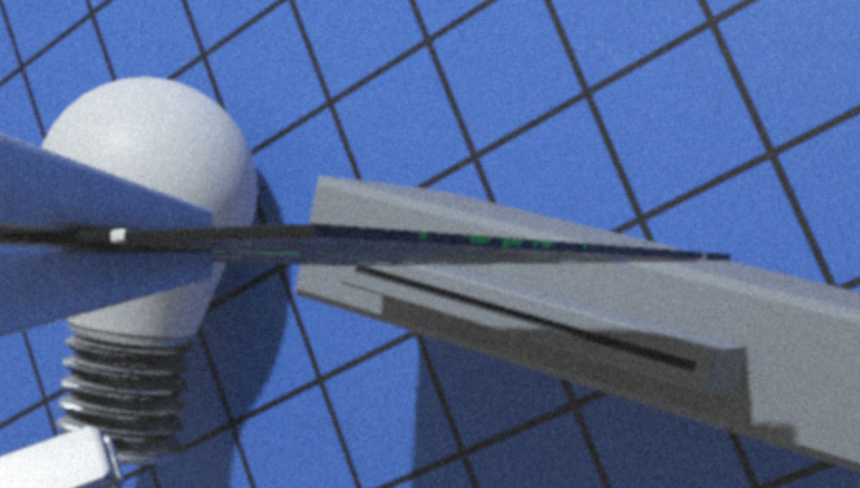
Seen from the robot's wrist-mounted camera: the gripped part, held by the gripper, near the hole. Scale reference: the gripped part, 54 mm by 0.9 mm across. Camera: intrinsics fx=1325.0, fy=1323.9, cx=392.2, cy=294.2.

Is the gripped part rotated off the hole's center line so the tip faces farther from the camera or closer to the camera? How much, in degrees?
0°

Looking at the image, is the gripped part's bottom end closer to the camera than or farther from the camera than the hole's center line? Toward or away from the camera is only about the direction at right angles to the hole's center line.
closer

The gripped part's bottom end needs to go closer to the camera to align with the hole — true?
no

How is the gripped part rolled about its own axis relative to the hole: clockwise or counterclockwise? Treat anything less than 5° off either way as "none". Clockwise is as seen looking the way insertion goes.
counterclockwise

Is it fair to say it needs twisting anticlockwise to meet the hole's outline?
No
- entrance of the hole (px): (512, 313)
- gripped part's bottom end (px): (528, 260)
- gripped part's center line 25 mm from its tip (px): (431, 256)
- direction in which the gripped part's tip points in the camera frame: [0.53, 0.00, 0.85]
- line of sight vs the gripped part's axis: 26°
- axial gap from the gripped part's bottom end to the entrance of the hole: 8.9 mm
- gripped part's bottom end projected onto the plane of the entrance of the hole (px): (557, 261)
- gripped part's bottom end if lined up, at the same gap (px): (482, 314)
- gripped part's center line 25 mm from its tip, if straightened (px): (431, 256)
